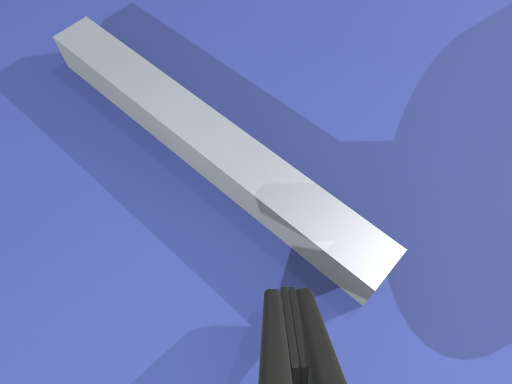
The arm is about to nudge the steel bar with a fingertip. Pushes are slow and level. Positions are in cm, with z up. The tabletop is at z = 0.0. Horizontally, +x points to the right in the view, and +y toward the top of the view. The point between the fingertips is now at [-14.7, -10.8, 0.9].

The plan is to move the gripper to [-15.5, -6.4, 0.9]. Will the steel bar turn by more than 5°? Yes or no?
Yes

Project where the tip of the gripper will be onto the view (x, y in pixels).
[261, 183]

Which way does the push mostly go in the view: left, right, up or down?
up

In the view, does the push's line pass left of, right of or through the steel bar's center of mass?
Right of it
